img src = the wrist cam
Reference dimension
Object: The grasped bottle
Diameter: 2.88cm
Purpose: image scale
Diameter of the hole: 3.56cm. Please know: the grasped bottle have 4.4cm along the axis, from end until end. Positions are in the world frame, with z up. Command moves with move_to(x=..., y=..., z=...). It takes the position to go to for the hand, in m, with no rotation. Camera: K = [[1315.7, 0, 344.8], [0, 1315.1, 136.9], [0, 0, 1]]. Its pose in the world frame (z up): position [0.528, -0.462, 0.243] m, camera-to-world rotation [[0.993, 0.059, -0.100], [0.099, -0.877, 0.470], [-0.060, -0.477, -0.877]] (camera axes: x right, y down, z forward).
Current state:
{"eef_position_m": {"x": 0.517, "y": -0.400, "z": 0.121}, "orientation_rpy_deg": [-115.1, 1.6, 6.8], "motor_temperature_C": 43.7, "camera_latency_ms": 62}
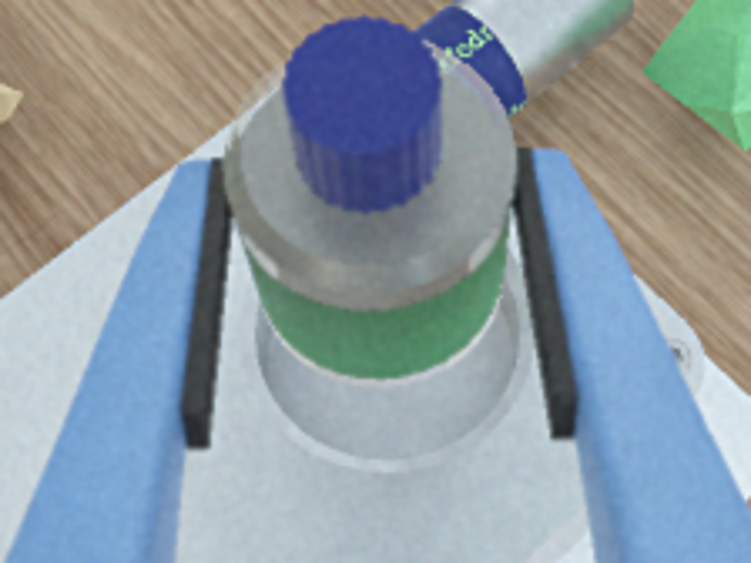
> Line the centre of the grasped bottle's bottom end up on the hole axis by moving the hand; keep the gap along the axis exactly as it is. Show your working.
Now at {"x": 0.517, "y": -0.400, "z": 0.121}
Move by {"x": 0.000, "y": 0.002, "z": 0.000}
x: 0.517 + 0.000 = 0.517
y: -0.400 + 0.002 = -0.398
z: 0.121 + 0.000 = 0.121
Answer: move_to(x=0.517, y=-0.398, z=0.121)

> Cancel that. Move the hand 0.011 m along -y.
move_to(x=0.517, y=-0.411, z=0.121)
